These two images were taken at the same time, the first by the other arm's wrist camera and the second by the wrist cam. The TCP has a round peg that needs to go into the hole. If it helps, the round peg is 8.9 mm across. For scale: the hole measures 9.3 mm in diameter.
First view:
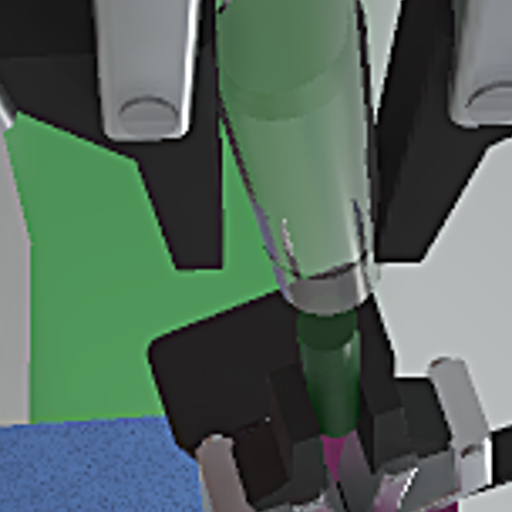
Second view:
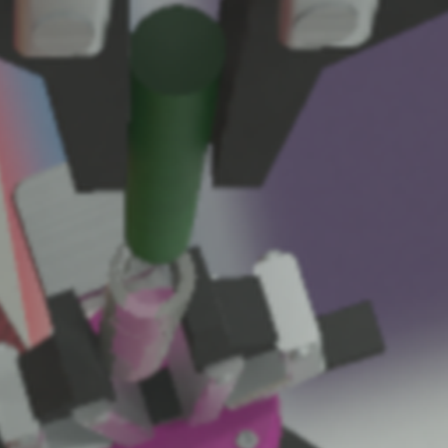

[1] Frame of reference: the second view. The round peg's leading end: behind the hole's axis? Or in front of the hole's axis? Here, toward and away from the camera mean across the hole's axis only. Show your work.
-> Tip at (157, 232), hole at (151, 275)
Gap along the axis ≈ 23.7 mm
Pushed straight in, it lands at (140, 293)
Its miss has a component of 19.7 px toward the viewer
Scale that way ≈ 6.3 px/mm
Offset = 19.7 / 6.3 = 3.1 mm
Answer: in front

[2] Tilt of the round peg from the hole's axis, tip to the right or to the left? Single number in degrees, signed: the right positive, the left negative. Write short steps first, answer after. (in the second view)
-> Tip at (157, 232)
30 mm back along its center line: (170, 104)
If it were straight, that would be at (190, 112)
The difference has a component of 21.4 px to the left
At about 10.04 px/mm, that's 21.4 / 10.04 = 2.1 mm
Its back end leans asin(2.1 / 30) = 4° that way, so its tip points to the right
Answer: 4

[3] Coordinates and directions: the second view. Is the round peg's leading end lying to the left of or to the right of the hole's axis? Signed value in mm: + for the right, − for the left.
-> -0.9

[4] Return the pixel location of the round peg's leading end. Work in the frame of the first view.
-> (326, 323)

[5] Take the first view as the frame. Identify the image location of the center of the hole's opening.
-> (328, 261)

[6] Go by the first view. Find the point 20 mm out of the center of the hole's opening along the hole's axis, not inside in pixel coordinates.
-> (342, 325)

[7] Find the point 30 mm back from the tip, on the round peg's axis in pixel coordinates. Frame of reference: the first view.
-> (334, 397)

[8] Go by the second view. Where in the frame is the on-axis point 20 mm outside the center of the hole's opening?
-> (167, 223)

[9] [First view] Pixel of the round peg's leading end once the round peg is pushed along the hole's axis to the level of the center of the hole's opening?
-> (308, 247)

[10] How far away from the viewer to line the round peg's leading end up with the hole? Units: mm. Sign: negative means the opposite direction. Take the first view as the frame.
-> -2.5
